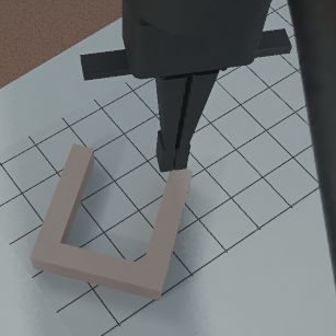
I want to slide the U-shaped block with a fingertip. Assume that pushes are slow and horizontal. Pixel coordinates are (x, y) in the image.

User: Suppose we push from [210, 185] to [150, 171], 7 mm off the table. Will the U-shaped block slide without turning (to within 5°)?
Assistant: No.
